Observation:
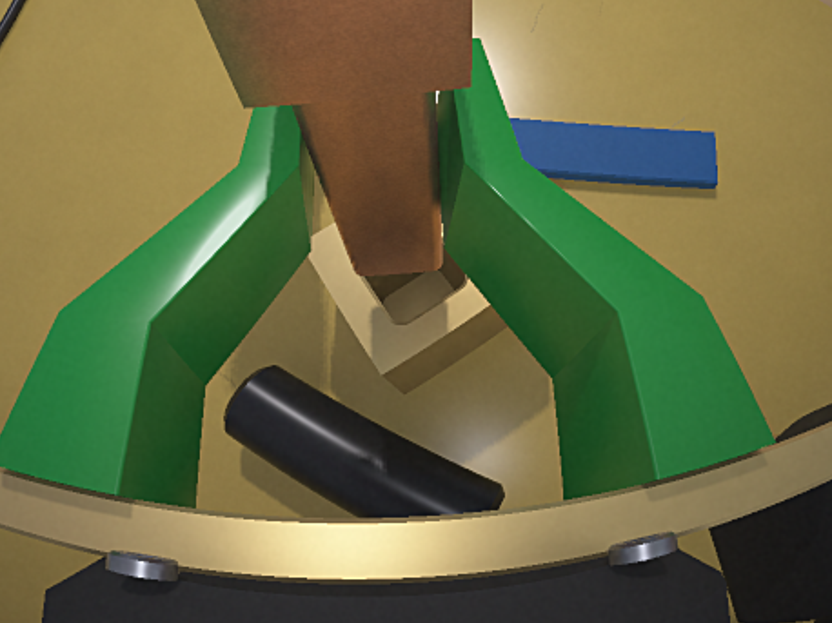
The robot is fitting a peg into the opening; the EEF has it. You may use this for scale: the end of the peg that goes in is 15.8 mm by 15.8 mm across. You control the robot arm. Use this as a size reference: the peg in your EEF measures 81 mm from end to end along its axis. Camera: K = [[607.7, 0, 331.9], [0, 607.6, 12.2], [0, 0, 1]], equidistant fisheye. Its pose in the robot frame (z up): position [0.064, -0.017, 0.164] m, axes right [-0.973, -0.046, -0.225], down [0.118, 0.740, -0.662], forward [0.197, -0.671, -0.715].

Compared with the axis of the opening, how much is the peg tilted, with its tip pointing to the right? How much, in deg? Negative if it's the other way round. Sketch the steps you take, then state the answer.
Tip at (396, 234)
50 mm back along its center line: (362, 58)
If it were straight, that would be at (335, 74)
The difference has a component of 31.0 px to the right
At about 8.69 px/mm, that's 31.0 / 8.69 = 3.6 mm
Its top leans asin(3.6 / 50) = 4° that way, so its tip points to the left
Answer: -4
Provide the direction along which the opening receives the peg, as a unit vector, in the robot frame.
[0.00, 0.00, -1.00]
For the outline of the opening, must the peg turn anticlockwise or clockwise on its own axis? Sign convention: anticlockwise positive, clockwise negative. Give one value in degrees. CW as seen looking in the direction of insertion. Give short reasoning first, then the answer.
Across its tip, its midline runs from (353, 237) to (439, 230)
Matched to the opening, that would run from (359, 256) to (432, 211)
So it's rolled about 29° clockwise
Answer: 29
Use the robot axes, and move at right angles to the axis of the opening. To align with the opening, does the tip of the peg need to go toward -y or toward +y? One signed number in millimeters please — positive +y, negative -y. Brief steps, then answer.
Move to the right ≈ 0.1 mm, along [-0.95, -0.32, 0.00]
Move further from the camera ≈ -0.5 mm, along [0.32, -0.95, 0.00]
y: 0.1 × -0.32 + -0.5 × -0.95 = 0.4 mm
Answer: 0.4
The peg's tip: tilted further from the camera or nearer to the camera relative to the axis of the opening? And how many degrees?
Nearer, 1 degree
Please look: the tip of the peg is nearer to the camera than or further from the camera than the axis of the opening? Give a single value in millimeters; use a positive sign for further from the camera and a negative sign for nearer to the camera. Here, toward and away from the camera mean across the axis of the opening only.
0.5
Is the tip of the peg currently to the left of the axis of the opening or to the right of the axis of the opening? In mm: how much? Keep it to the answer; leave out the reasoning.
Left, 0.1 mm
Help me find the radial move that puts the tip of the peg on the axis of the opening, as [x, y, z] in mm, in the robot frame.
[-0.3, 0.4, 0.0]
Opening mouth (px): (411, 270)
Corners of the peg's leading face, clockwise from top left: (352, 199), (436, 192), (443, 270), (353, 276)
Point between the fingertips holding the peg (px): (375, 93)
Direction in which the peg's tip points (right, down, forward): [0.16, 0.70, 0.70]
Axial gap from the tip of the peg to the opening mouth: 21.2 mm
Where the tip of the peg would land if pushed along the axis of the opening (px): (409, 269)
